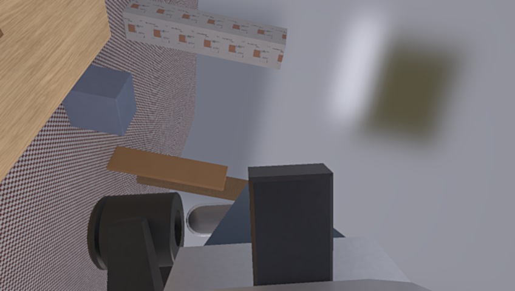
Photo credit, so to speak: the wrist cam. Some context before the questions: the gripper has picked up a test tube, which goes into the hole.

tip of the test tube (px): (186, 220)
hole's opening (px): (178, 227)
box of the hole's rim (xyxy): [174, 209, 181, 246]
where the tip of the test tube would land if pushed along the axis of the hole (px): (180, 220)

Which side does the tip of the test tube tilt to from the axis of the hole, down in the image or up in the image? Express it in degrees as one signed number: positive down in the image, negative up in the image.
0
